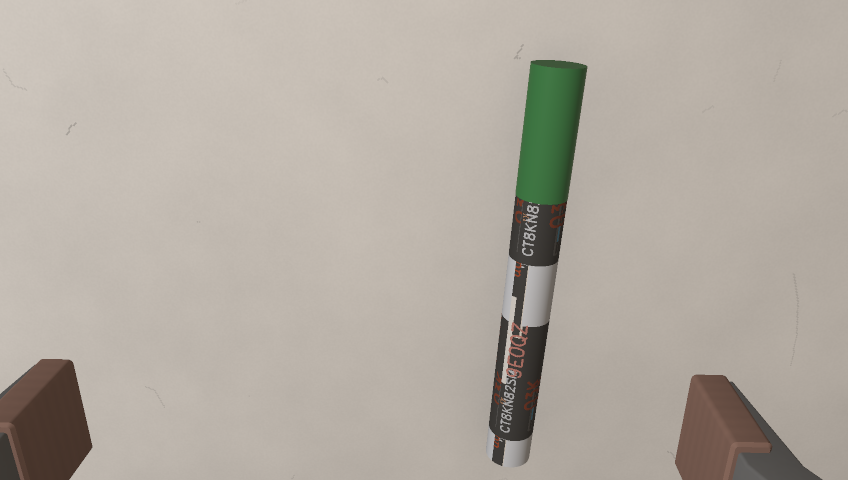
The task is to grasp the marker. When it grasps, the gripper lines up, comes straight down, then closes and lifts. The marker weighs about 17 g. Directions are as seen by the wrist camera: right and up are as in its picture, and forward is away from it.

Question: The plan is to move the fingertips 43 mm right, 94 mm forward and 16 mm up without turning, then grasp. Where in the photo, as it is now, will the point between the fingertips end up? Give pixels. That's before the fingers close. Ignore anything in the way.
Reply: (536, 285)

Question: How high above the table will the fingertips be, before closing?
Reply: 14 mm

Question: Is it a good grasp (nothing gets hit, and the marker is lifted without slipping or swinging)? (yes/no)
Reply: no
